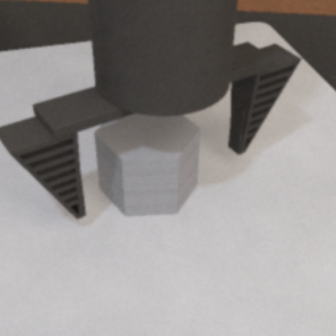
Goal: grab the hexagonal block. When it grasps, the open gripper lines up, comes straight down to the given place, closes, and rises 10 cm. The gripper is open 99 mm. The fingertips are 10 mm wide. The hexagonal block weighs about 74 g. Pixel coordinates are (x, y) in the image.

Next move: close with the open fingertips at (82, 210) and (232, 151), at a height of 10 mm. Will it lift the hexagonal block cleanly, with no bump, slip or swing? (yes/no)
yes
